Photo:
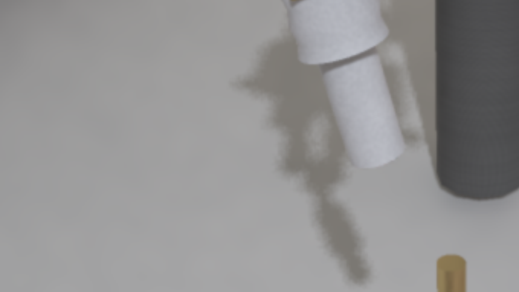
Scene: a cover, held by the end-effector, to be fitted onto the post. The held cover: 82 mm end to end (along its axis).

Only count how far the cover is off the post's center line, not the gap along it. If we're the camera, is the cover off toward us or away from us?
away from us
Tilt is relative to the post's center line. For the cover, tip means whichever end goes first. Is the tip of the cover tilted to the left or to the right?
The tip is tilted to the right.
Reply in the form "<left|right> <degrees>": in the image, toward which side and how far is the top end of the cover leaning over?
left 13
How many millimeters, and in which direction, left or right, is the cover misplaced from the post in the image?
12 mm, left
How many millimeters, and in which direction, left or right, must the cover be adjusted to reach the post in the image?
12 mm, right
